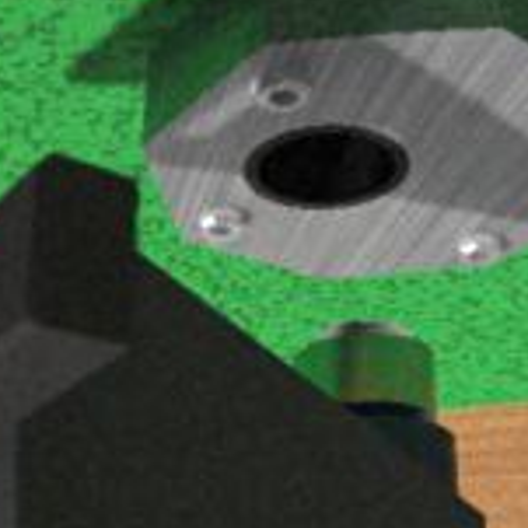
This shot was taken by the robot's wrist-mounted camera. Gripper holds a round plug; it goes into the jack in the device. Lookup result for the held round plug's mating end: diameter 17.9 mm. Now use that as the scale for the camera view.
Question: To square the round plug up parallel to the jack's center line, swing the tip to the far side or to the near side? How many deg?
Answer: 0.7 deg to the far side
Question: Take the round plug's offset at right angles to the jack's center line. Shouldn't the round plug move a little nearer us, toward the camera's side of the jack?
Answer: Yes
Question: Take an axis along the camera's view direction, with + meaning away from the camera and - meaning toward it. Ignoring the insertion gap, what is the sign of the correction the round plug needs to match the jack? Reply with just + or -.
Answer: -
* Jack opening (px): [326, 169]
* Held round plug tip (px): [363, 339]
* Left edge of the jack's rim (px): [256, 173]
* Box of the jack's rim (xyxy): [256, 132, 396, 203]
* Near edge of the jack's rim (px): [325, 132]
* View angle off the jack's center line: 59.0 deg
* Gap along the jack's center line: 23.8 mm
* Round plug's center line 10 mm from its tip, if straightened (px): [366, 413]
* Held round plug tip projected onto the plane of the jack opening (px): [358, 178]
